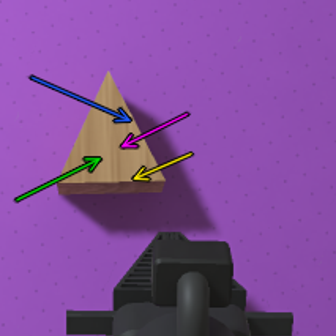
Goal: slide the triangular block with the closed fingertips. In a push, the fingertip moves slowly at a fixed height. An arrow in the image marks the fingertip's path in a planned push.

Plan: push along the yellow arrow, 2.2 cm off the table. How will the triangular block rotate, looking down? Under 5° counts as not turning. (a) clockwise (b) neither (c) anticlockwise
a
